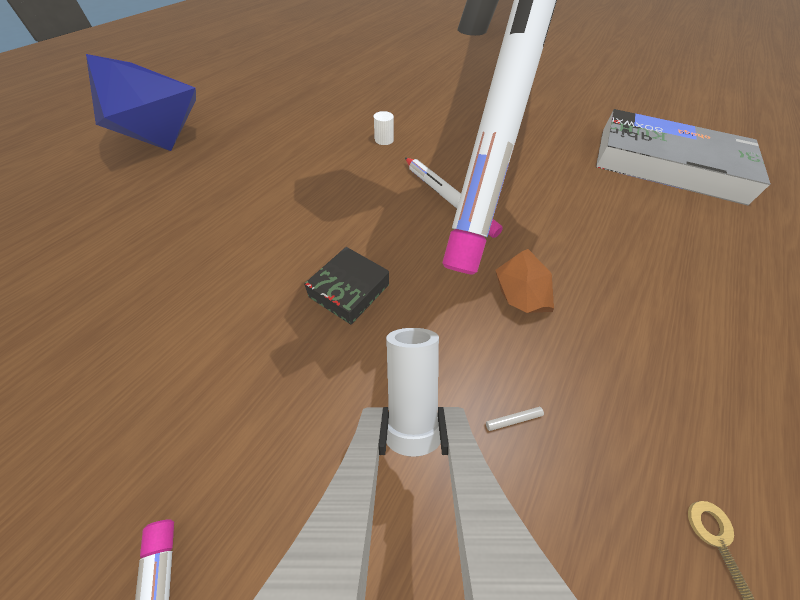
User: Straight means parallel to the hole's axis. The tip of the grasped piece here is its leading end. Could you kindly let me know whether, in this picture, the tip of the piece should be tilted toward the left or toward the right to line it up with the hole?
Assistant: The tip should be tilted toward the right.
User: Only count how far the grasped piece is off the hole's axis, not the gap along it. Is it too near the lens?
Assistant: Yes
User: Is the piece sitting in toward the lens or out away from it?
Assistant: in
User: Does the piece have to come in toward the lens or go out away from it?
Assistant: out
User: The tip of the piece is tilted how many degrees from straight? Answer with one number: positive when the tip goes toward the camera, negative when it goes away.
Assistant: +6°
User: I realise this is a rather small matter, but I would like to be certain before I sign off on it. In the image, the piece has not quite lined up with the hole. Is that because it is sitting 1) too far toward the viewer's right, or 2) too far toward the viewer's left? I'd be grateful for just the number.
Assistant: 1
